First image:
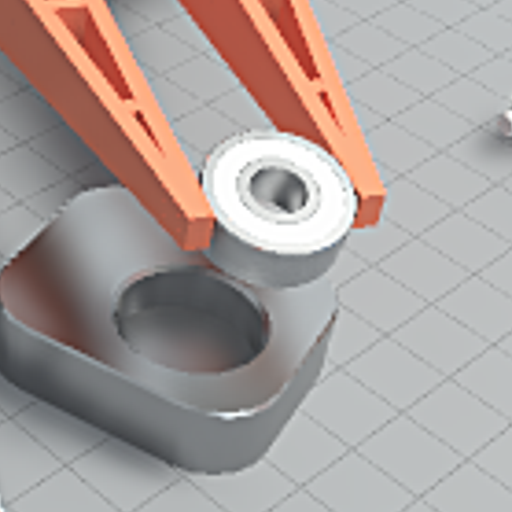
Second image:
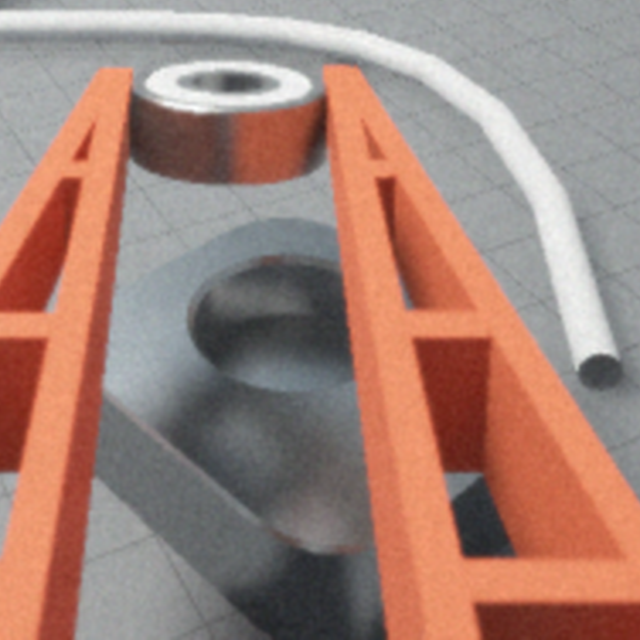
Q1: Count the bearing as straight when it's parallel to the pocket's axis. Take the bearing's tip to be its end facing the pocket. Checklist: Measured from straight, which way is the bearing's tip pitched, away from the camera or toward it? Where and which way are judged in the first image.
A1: The tip is pitched 12.4° away from the camera.
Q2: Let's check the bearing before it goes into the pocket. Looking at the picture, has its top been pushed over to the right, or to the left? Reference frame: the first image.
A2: Right
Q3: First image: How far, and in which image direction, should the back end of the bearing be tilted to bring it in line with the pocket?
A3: 5.4° to the left
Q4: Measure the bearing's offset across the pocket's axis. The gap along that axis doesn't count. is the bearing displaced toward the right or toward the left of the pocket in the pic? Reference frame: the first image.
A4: toward the right
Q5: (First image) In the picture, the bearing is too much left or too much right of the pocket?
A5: Too much right
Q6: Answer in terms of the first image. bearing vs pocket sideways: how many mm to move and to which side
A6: 8 mm, left
